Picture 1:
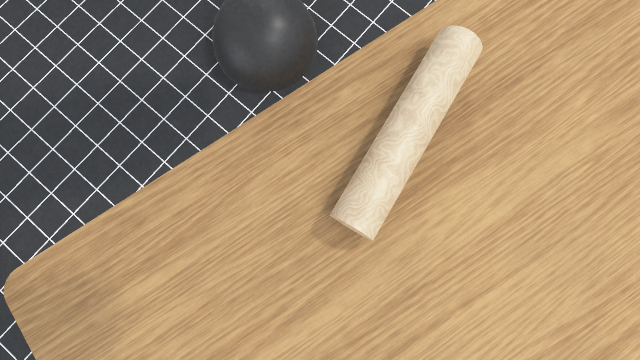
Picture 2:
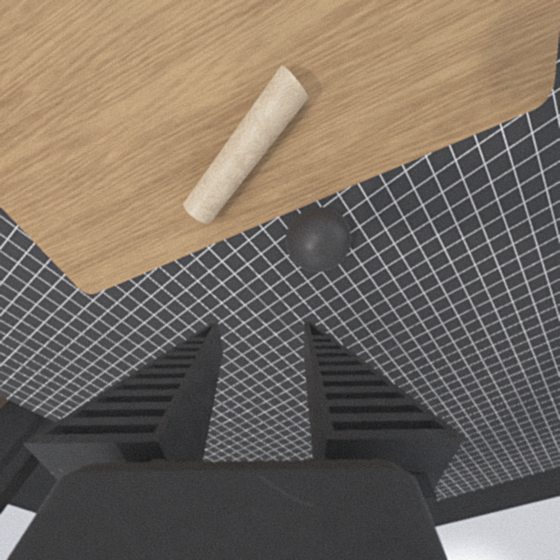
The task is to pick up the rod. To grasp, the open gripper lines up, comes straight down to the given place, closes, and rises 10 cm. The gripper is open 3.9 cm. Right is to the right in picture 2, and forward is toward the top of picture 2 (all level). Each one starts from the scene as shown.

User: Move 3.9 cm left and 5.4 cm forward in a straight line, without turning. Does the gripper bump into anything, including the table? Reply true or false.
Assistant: false

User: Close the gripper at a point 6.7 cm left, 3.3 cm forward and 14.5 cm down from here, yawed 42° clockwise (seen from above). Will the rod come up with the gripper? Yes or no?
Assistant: No

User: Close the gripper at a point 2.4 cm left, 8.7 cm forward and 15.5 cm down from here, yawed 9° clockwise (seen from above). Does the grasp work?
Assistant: No

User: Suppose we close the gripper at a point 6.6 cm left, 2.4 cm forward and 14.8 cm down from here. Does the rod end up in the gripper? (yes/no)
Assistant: no

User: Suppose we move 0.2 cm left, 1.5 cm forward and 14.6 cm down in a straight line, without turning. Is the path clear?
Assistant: Yes

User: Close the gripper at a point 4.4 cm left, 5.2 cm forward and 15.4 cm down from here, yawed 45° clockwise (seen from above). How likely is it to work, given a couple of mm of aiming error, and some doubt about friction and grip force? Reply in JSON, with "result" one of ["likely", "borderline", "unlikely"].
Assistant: {"result": "likely"}

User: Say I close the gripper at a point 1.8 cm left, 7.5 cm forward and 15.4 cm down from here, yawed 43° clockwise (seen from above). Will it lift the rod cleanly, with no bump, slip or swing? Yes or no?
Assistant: Yes

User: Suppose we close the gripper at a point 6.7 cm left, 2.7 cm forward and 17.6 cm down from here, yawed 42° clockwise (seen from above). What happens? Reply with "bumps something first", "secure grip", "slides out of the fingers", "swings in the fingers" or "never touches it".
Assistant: bumps something first

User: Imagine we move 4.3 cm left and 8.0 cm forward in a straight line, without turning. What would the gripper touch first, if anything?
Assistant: Nothing
